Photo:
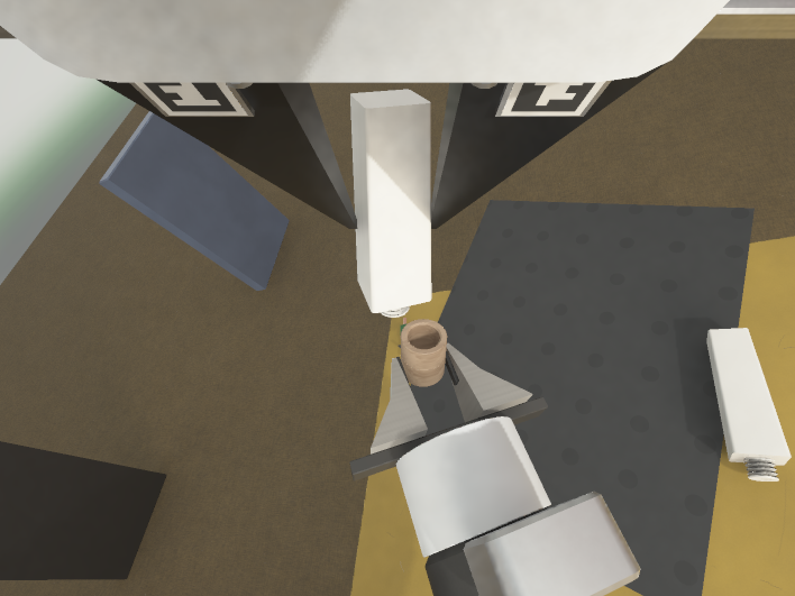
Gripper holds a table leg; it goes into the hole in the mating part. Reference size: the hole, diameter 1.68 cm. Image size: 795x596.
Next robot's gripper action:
Tilt the table leg's tail end 4.9 deg toward the camera, pivoting on its leading end. Shift the table leg 0.0152 m right and 0.0027 m toward the camera. Then push it straight in.
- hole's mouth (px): (423, 335)
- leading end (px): (393, 307)
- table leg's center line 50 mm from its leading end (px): (391, 218)
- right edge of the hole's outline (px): (440, 335)
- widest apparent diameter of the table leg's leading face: 29 px
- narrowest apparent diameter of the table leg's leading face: 19 px
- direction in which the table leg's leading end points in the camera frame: [0.00, 0.82, 0.57]
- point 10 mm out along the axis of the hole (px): (424, 322)
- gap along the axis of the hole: 0.0173 m
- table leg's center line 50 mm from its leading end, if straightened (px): (391, 223)
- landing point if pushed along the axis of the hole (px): (394, 331)
